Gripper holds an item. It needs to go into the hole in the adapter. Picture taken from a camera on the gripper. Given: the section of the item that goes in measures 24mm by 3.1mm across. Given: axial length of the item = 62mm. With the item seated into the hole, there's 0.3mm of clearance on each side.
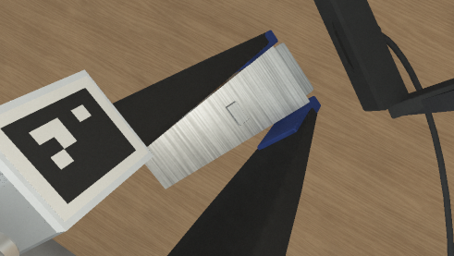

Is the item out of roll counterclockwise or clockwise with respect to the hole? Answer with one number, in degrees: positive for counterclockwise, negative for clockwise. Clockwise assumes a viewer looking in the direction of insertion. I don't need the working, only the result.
-4
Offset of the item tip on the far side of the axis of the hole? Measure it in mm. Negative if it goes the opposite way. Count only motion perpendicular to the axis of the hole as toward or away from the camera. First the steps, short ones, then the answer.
Tip at (297, 66), hole at (340, 46)
Gap along the axis ≈ 21.1 mm
Pushed straight in, it lands at (339, 47)
Its miss has a component of 1.9 px farther from the camera
Scale that way ≈ 0.99 px/mm
Offset = 1.9 / 0.99 = 1.9 mm
So: 1.9
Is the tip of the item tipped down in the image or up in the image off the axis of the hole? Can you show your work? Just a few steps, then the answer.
Tip at (297, 66)
50 mm back along its center line: (185, 145)
If it were straight, that would be at (172, 123)
The difference has a component of 25.7 px down in the image
At about 2.85 px/mm, that's 25.7 / 2.85 = 9.0 mm
Its back end leans asin(9.0 / 50) = 10° that way, so its tip points up in the image
So: Up
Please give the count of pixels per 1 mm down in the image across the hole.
2.2
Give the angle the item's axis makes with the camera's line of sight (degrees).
71°
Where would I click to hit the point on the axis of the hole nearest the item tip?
(299, 65)
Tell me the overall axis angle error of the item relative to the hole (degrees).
10°
